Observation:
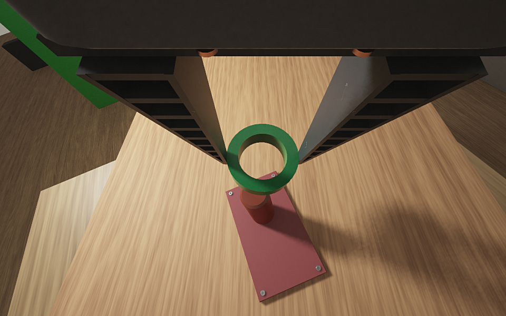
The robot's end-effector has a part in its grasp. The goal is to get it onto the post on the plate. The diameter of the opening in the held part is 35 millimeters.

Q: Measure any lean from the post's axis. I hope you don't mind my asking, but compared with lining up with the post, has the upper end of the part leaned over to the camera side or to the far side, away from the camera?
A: Camera side
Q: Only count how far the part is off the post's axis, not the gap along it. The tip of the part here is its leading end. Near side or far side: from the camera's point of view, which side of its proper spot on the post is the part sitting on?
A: Far side
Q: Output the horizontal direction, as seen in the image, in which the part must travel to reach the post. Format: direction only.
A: left
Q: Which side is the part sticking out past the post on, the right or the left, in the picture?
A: right
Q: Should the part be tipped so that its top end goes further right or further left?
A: left
